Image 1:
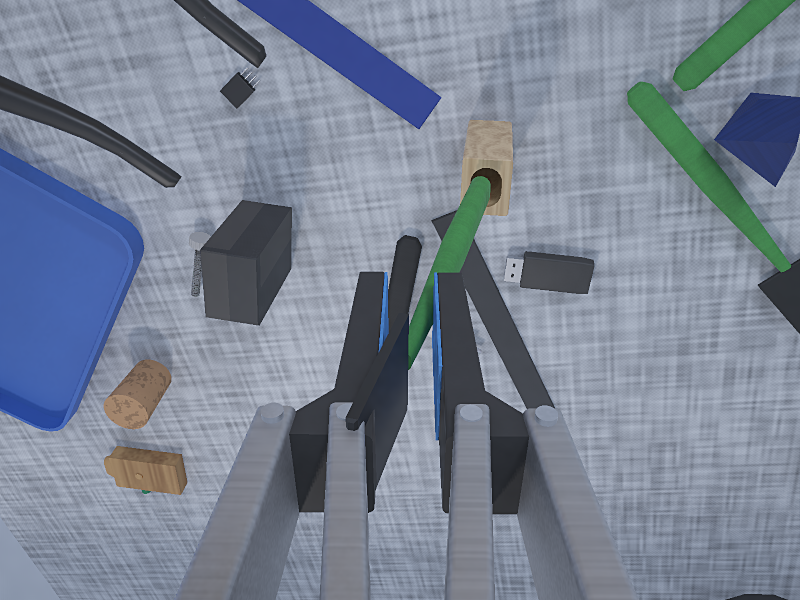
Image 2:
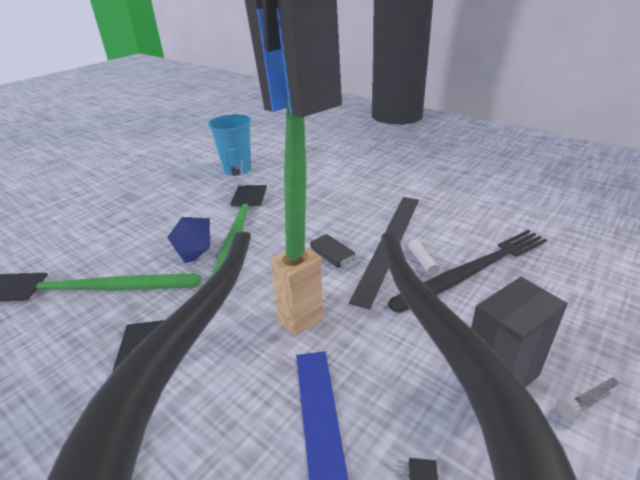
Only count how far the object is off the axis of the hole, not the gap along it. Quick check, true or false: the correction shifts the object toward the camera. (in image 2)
False
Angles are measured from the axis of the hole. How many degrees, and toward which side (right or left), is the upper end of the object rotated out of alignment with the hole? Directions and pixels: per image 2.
4° to the right
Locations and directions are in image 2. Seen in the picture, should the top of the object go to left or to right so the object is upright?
left
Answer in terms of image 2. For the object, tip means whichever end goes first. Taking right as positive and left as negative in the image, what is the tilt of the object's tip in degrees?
-4°
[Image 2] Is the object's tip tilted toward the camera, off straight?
No.
